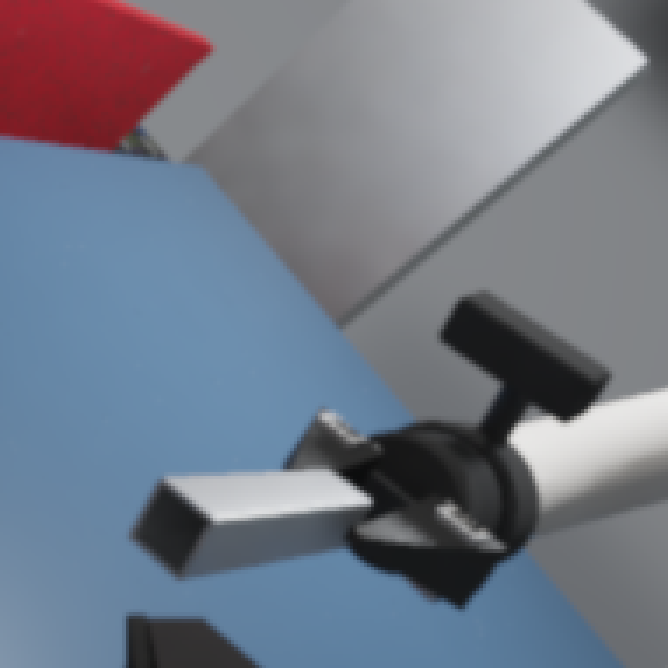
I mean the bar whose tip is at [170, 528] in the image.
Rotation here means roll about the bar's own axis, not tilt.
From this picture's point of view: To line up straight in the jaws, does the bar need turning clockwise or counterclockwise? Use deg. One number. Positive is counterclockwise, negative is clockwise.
-4
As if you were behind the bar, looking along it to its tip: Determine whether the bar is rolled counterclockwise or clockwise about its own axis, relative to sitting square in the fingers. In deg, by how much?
4° clockwise
